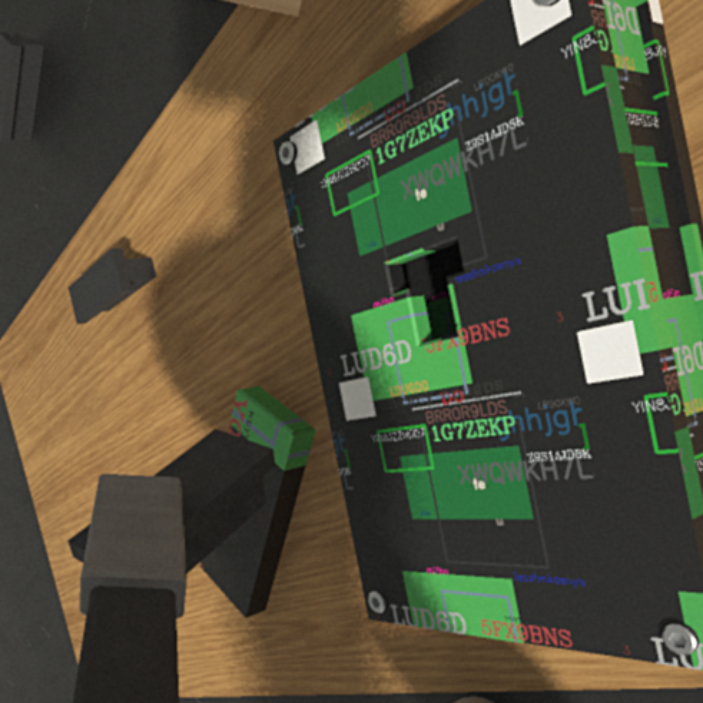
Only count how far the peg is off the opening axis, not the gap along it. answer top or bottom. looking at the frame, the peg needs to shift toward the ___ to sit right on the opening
top
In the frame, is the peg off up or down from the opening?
down
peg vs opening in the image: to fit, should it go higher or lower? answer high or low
high
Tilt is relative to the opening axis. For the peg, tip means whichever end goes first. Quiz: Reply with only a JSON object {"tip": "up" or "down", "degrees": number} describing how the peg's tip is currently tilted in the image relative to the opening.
{"tip": "up", "degrees": 20}
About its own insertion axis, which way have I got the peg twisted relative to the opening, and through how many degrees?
Clockwise, through 25 degrees.
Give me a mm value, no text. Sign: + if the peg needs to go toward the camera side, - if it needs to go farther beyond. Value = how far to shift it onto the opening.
32.8
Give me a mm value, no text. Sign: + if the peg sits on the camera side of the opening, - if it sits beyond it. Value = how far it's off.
-32.8
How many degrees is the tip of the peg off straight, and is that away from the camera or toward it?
5°, away from the camera
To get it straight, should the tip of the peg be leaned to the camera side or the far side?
Lean it 5° to the camera side.
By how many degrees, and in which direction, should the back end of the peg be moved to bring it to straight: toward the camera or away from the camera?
5°, away from the camera
